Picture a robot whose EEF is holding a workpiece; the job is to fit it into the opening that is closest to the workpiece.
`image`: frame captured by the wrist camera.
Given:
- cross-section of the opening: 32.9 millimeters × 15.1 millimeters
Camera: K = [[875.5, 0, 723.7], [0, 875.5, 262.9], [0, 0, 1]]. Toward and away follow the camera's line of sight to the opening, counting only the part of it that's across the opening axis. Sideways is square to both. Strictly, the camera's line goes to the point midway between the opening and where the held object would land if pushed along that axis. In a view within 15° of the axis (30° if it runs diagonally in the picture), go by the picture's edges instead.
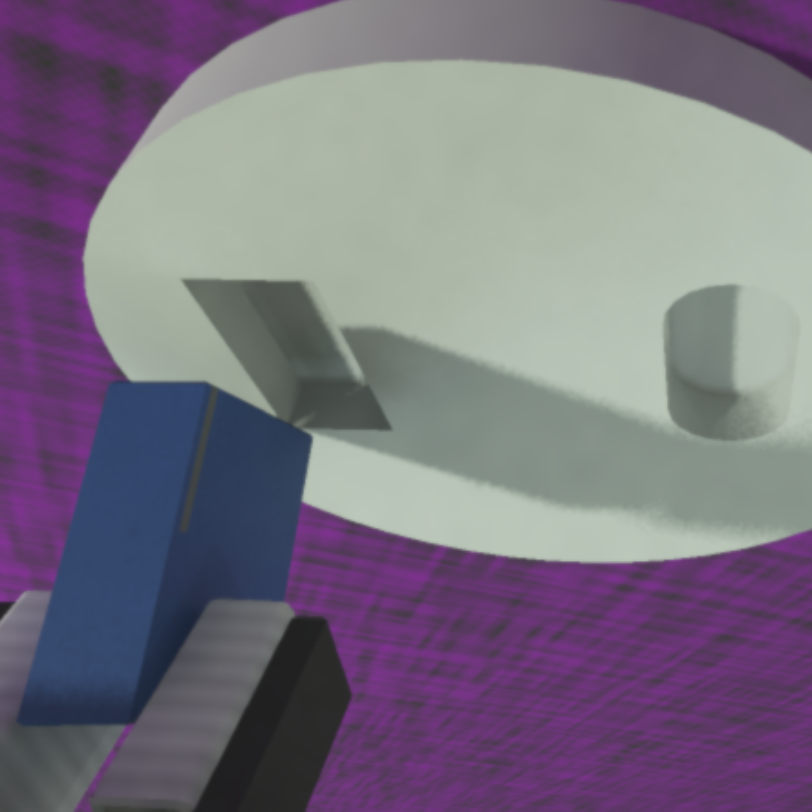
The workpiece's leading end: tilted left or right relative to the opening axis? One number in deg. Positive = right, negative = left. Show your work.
Leading end at [224, 410]
20 mm back along its center line: [185, 586]
If it were straight, that would be at [151, 573]
The difference has a component of 37.1 px right
At about 10.23 px/mm, that's 37.1 / 10.23 = 3.6 mm
Its back end leans asin(3.6 / 20) = 10° that way, so its leading end points left
Final answer: -10
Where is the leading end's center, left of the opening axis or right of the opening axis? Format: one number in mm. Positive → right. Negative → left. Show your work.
Leading end at [224, 410], opening at [298, 363]
Gap along the axis ≈ 7.2 mm
Pushed straight in, it lands at [246, 361]
Its miss has a component of 48.9 px left
Scale that way ≈ 8.66 px/mm
Offset = 48.9 / 8.66 = 5.6 mm
Final answer: -5.6
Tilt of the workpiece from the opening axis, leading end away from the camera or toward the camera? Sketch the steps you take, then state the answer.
If it were straight, the workpiece would be seen about 63° from end-on
It's seen about 78° from end-on
Its back end leans 78 - 63 = 15° away from the camera, so its leading end points toward the camera
Final answer: toward
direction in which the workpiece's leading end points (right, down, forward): [0.00, -0.92, 0.39]
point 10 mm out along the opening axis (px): [270, 432]
